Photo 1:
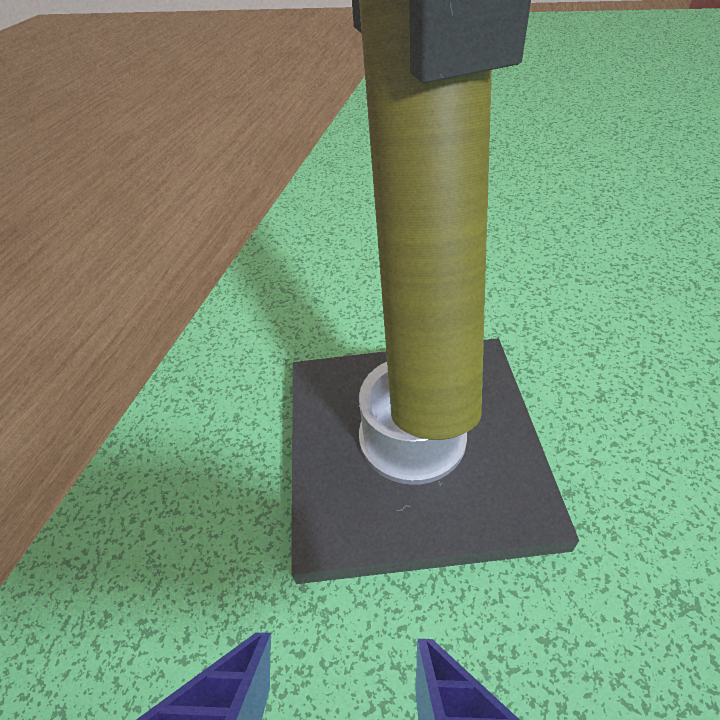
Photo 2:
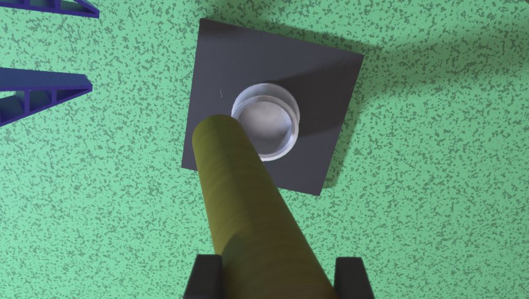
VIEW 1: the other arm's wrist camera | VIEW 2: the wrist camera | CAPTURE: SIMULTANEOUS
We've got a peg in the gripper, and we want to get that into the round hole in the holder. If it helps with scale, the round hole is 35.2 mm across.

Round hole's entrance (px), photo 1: (412, 395)
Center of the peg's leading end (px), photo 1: (435, 415)
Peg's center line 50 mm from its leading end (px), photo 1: (432, 276)
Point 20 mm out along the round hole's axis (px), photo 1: (412, 361)
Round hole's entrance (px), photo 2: (263, 129)
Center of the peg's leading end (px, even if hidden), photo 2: (218, 138)
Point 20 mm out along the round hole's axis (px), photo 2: (262, 141)
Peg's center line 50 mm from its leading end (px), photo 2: (235, 183)
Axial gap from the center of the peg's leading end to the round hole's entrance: 18.9 mm
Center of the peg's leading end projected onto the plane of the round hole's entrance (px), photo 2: (223, 127)
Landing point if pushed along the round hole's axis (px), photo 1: (433, 446)
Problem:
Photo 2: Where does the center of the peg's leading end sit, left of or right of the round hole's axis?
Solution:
Left
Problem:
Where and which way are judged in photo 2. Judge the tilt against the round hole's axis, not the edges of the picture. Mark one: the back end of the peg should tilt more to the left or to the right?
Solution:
left
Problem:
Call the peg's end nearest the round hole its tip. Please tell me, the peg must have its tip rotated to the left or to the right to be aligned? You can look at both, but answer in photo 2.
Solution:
To the right.
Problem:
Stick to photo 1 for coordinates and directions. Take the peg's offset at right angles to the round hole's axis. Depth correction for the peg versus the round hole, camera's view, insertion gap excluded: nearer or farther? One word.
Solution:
farther
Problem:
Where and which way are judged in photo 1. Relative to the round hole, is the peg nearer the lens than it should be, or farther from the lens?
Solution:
Nearer
